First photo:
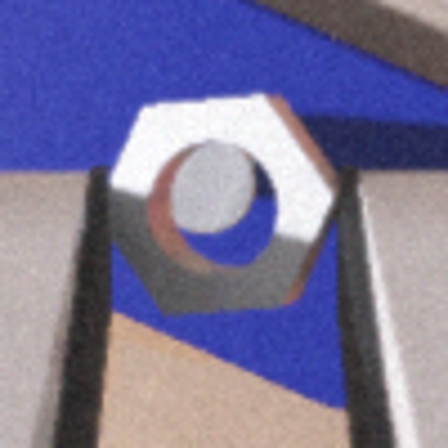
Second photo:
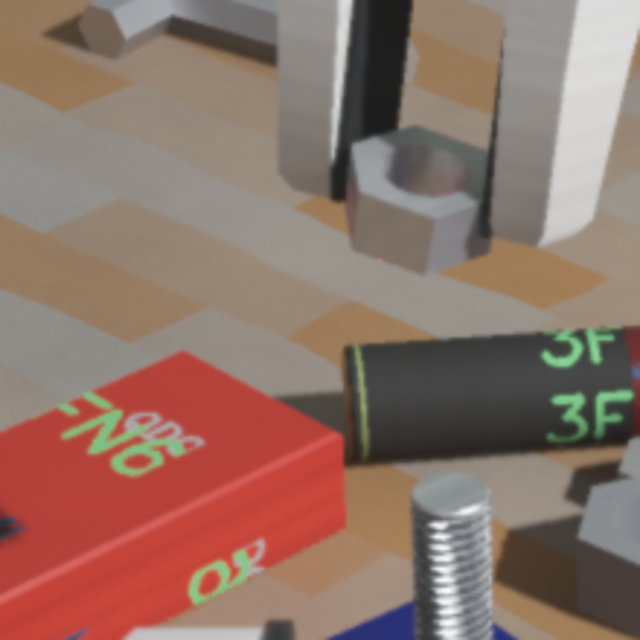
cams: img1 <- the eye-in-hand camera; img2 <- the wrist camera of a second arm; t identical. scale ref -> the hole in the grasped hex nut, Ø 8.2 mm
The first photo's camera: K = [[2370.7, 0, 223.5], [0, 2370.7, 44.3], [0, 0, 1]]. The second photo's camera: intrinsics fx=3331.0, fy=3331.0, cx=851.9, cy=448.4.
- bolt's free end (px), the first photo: (205, 183)
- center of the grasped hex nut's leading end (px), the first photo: (234, 201)
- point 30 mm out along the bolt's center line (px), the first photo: (201, 229)
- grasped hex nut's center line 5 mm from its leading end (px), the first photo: (218, 205)
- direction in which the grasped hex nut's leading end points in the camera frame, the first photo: [0.20, 0.02, 0.98]
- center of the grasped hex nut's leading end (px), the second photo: (415, 230)
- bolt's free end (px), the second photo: (450, 492)
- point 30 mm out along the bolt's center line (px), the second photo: (444, 221)
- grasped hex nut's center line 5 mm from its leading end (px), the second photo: (422, 186)
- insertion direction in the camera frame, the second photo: [-0.04, 0.85, 0.52]
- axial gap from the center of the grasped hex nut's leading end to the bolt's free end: 29.3 mm
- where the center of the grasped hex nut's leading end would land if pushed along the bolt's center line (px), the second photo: (423, 495)
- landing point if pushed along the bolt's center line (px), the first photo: (232, 161)
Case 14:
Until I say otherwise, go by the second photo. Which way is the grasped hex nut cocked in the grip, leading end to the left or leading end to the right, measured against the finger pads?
left
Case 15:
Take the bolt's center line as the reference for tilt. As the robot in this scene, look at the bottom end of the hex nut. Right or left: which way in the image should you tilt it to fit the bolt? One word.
right
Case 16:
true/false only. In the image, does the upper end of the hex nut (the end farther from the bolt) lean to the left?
false
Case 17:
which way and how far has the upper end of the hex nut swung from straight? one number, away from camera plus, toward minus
-8°
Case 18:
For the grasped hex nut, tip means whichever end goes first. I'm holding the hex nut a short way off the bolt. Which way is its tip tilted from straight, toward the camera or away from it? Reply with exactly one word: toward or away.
away
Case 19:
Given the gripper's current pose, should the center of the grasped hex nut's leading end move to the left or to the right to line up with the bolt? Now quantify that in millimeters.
right, 2.7 mm
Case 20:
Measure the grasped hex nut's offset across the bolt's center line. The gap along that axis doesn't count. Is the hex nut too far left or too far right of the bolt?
left
